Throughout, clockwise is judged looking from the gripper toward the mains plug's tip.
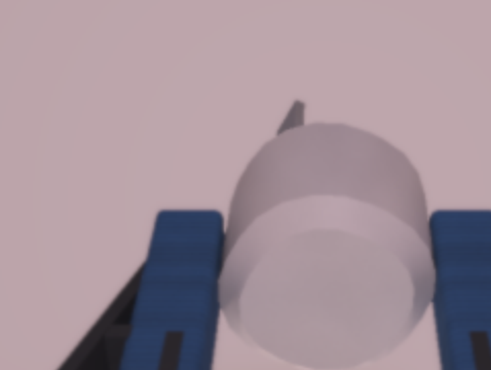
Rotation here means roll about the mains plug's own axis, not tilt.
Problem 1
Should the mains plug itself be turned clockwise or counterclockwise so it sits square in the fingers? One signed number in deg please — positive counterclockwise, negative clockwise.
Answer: +28
